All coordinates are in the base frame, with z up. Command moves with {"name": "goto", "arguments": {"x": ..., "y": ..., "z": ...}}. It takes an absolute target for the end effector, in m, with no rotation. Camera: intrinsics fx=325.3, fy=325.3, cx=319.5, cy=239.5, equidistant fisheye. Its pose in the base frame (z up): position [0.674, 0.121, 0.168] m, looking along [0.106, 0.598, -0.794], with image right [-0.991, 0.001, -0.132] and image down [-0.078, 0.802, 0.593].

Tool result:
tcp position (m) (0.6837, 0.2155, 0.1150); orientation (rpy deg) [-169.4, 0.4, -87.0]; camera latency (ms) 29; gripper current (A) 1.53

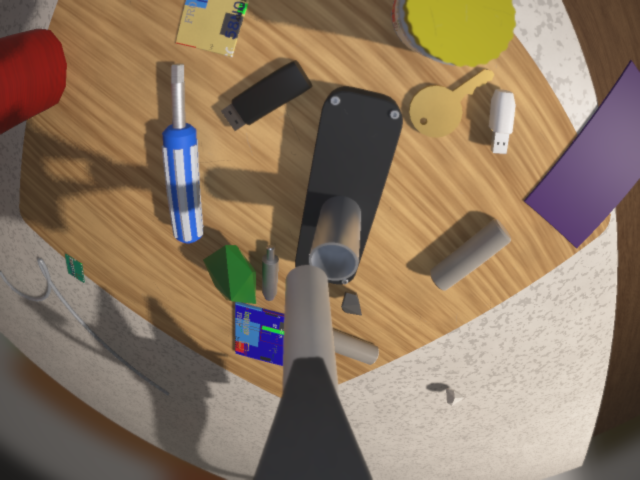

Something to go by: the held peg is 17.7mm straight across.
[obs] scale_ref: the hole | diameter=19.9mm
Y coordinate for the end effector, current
0.2155 m
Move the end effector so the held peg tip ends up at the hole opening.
{"name": "goto", "arguments": {"x": 0.6733, "y": 0.2148, "z": 0.1036}}
